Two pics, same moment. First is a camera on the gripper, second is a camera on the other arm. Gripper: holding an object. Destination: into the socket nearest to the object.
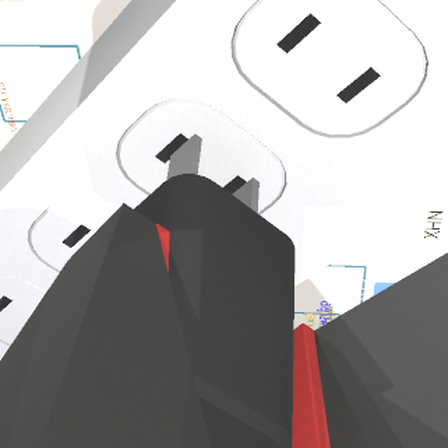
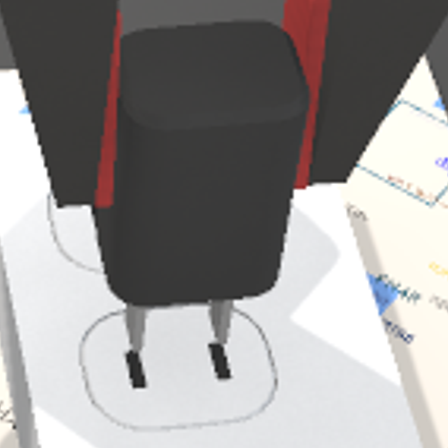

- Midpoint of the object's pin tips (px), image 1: [215, 167]
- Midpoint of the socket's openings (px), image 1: [201, 169]
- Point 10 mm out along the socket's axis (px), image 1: [194, 210]
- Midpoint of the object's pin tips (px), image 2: [175, 333]
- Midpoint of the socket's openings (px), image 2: [177, 365]
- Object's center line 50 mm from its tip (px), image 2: [208, 88]
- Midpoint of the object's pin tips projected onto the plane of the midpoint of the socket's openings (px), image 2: [173, 344]
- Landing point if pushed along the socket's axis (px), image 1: [217, 157]

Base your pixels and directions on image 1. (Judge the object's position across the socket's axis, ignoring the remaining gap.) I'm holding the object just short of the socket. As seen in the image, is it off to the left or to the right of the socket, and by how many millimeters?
To the right, 2.3 mm

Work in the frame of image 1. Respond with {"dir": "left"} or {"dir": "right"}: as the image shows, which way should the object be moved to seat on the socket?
{"dir": "left"}

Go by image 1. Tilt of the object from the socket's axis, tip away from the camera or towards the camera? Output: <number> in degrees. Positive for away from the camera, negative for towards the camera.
2

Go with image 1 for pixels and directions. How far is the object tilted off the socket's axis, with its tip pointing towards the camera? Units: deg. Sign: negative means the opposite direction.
-2

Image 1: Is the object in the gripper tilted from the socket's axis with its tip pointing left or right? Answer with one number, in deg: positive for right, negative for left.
-2

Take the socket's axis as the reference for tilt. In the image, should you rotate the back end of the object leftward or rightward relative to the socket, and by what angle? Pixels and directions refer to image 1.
Leftward, 2°

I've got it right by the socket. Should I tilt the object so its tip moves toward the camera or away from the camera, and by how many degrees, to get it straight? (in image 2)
Tip away from the camera, 3°

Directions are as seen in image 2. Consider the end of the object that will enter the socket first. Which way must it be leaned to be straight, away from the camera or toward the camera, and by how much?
Away from the camera, 3°

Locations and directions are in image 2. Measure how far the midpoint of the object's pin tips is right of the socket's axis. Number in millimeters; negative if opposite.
-1.1

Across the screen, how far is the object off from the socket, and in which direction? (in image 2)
1.1 mm to the left
